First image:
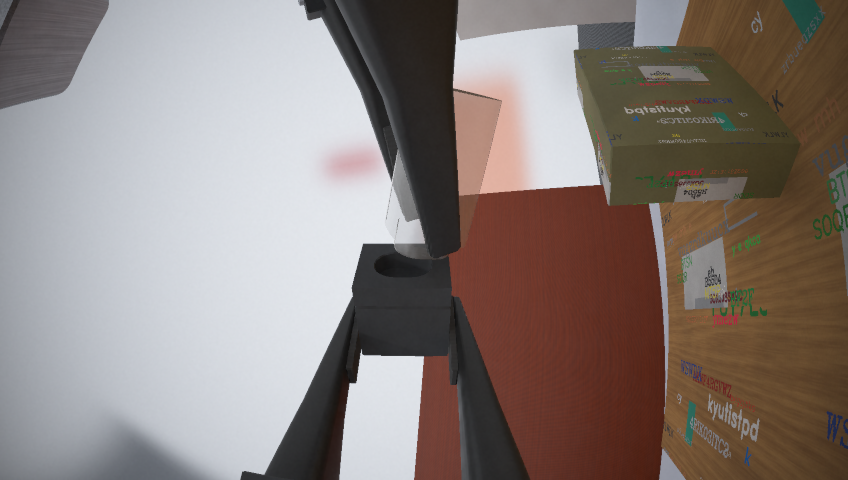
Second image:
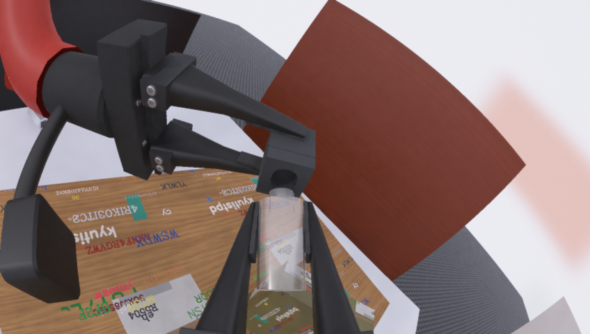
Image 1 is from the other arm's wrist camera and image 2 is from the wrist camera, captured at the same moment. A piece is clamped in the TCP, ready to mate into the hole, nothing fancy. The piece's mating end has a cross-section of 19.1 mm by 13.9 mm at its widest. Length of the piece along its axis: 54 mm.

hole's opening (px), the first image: (403, 264)
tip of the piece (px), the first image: (420, 250)
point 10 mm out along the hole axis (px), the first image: (402, 239)
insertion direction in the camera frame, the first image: [0.00, 0.86, 0.52]
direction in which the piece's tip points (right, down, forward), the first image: [-0.20, 0.90, 0.38]
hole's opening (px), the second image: (283, 181)
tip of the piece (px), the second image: (281, 194)
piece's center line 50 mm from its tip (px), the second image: (281, 283)
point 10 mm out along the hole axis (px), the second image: (281, 195)
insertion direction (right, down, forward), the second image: [0.06, -0.73, 0.68]
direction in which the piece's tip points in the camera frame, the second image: [-0.01, -0.87, 0.49]
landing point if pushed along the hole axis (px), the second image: (282, 187)
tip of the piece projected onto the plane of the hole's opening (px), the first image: (421, 262)

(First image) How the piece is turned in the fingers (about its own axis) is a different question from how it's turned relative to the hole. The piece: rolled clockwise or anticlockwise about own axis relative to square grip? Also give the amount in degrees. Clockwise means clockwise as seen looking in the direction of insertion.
0 degrees

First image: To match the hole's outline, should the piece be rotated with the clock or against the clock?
with

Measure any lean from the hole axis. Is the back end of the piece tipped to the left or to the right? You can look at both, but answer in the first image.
right

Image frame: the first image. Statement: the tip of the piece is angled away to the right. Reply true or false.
false

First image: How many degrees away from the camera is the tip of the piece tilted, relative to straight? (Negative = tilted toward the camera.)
-8°

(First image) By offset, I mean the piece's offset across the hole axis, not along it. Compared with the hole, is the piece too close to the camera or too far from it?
Too far

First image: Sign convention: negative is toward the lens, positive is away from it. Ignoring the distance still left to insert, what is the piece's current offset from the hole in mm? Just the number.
0.9

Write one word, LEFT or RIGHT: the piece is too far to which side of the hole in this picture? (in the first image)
RIGHT

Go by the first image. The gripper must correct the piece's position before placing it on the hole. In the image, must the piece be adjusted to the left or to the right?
To the left

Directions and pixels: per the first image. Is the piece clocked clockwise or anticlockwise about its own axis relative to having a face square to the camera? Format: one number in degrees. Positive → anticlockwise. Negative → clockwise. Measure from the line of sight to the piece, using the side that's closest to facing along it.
22
